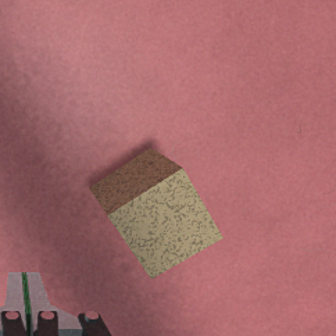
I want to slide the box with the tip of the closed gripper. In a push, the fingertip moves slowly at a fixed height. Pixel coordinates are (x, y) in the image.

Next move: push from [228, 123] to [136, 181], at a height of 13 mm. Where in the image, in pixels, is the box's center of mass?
[150, 211]

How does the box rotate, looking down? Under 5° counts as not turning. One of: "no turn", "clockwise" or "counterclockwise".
counterclockwise
